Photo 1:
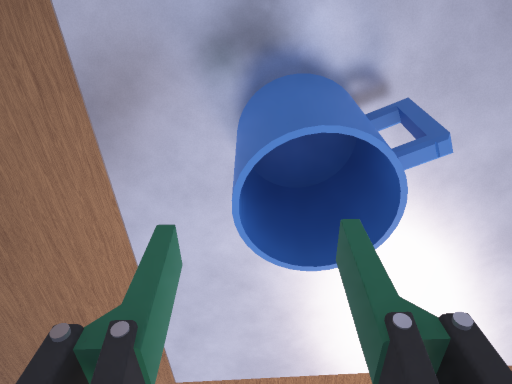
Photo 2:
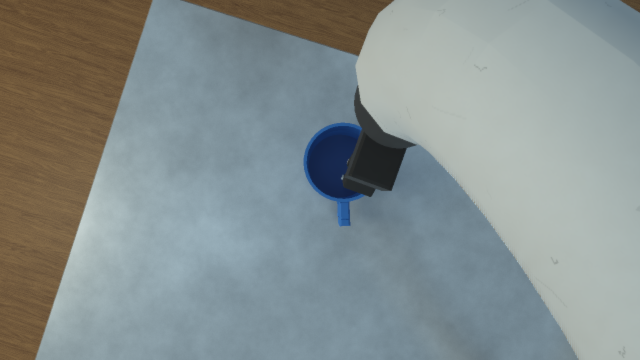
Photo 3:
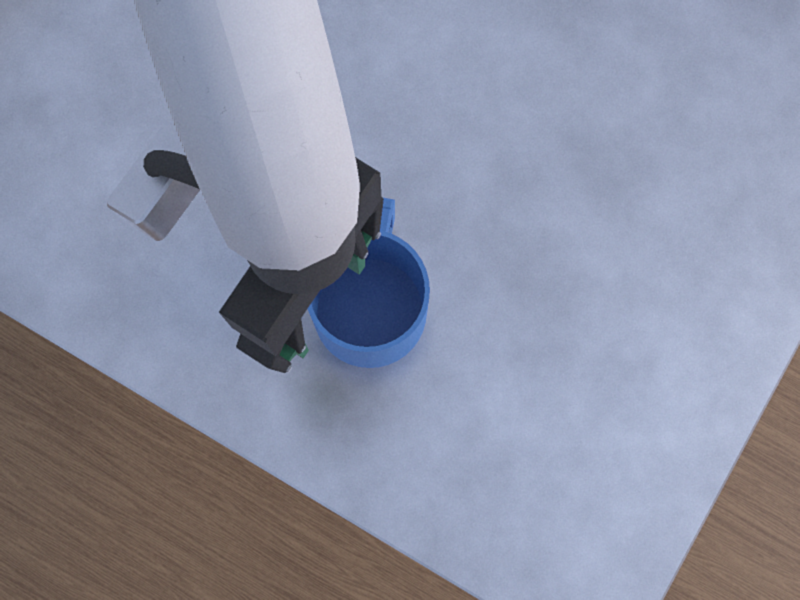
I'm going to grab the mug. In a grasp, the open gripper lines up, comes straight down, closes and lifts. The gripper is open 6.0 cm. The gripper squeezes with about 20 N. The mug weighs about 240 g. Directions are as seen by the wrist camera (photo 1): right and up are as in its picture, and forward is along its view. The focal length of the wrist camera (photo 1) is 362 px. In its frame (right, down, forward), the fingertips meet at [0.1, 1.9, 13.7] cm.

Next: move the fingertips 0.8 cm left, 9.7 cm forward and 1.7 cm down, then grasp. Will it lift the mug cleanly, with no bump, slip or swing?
No

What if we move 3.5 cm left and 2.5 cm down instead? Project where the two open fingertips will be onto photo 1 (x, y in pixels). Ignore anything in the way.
[85, 310] and [244, 306]

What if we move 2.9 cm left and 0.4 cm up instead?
[103, 234] and [262, 229]

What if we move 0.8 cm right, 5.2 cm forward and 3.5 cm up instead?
[214, 163] and [330, 160]

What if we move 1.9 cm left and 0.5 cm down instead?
[128, 258] and [287, 254]
